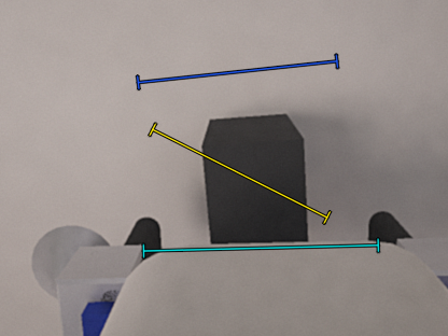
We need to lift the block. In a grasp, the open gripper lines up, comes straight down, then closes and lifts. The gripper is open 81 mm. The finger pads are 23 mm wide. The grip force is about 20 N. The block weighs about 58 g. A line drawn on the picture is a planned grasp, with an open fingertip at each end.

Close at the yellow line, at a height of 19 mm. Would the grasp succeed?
Yes
